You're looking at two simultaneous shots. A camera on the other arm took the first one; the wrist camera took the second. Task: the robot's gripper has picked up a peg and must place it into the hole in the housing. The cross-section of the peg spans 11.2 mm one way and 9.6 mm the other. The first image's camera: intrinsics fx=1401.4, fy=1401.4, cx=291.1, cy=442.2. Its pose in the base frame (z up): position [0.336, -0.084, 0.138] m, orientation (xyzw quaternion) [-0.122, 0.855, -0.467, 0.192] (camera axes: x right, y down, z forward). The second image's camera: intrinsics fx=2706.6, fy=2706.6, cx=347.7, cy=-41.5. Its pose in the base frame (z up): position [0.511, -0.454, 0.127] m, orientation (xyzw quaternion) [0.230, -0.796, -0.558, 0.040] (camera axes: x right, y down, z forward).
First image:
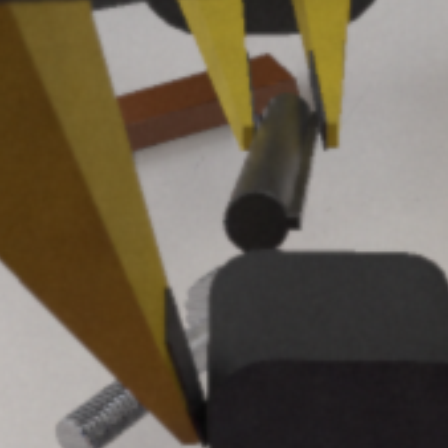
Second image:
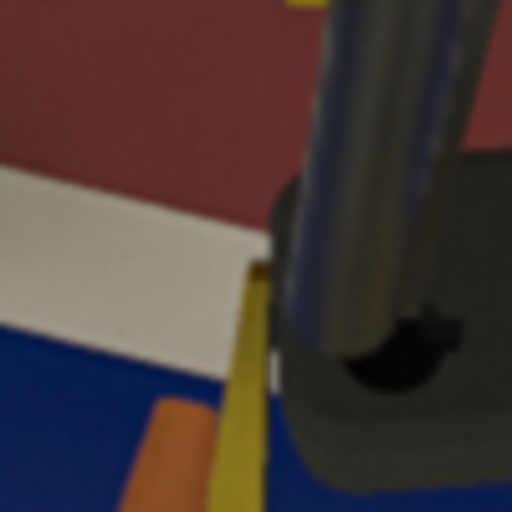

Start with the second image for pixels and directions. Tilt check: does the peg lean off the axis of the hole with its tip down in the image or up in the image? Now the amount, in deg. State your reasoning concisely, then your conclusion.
Tip at (342, 303)
50 mm back along its center line: (394, 30)
If it were straight, that would be at (312, 151)
The difference has a component of 124.6 px up in the image
At about 14.35 px/mm, that's 124.6 / 14.35 = 8.7 mm
Its tail end leans asin(8.7 / 50) = 10° that way, so its tip points down in the image
Final answer: 10 deg down
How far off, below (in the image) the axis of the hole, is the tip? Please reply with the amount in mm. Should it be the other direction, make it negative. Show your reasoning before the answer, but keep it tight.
Tip at (342, 303), hole at (391, 339)
Gap along the axis ≈ 24.2 mm
Pushed straight in, it lands at (352, 356)
Its miss has a component of 16.8 px down in the image
Scale that way ≈ 10.75 px/mm
Offset = 16.8 / 10.75 = 1.6 mm
Final answer: 1.6
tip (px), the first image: (256, 223)
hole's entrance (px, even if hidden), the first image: (292, 312)
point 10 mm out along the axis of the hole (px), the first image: (288, 277)
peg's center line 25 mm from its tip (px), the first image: (268, 182)
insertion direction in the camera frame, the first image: [0.06, 0.55, -0.83]
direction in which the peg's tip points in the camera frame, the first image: [-0.05, 0.40, -0.92]
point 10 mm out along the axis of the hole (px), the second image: (389, 318)
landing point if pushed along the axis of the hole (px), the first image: (264, 302)
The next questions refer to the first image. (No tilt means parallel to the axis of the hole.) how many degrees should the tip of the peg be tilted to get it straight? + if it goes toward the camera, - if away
-10°
